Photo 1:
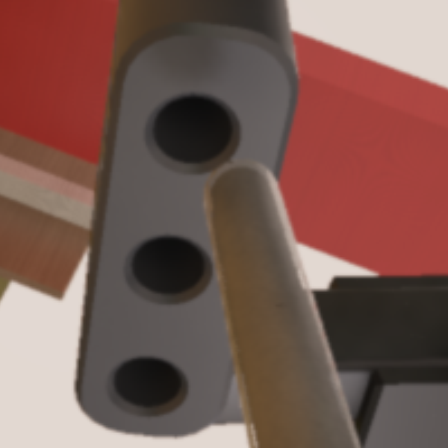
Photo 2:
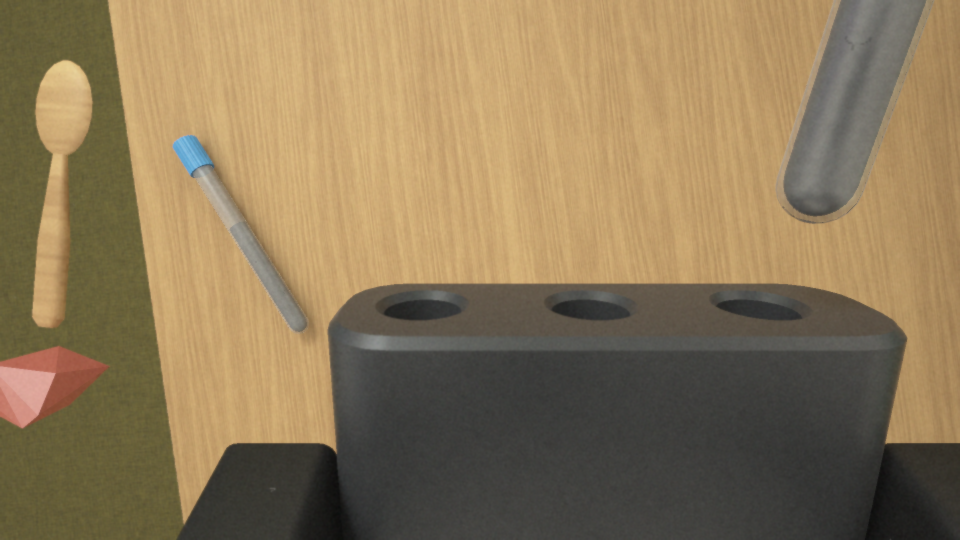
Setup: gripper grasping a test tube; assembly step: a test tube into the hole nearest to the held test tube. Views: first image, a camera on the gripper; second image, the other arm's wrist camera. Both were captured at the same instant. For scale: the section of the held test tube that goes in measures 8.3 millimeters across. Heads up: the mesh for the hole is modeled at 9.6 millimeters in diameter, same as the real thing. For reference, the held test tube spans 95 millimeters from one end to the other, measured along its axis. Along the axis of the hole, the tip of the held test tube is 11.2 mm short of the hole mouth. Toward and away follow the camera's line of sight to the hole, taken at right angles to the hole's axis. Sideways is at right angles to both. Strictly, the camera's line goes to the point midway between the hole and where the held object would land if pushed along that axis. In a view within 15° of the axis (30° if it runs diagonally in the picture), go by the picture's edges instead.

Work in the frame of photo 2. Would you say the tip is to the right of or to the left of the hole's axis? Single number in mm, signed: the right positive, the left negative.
+3.6
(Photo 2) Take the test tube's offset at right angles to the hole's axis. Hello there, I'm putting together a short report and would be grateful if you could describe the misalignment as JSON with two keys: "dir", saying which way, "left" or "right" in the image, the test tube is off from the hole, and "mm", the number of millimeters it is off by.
{"dir": "right", "mm": 3.6}
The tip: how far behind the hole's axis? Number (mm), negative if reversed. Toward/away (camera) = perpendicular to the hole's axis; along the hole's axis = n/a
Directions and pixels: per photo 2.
-3.5
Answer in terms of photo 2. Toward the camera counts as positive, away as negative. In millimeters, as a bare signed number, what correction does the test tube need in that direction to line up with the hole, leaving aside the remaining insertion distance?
-3.5
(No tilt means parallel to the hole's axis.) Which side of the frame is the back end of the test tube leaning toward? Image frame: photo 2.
Right
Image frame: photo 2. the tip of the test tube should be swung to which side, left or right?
right
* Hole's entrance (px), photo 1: (192, 134)
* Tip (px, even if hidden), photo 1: (237, 181)
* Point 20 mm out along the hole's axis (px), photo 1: (193, 232)
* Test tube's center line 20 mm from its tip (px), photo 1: (258, 267)
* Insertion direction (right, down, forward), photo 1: [0.06, -0.59, 0.80]
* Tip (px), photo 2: (806, 221)
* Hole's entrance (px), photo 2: (758, 304)
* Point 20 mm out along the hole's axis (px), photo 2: (781, 138)
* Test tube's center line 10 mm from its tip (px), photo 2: (837, 129)
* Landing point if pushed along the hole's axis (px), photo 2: (791, 317)
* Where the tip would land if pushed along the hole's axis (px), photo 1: (234, 129)
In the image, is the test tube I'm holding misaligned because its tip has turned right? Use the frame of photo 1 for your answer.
No
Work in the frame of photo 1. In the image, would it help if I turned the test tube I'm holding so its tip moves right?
Yes
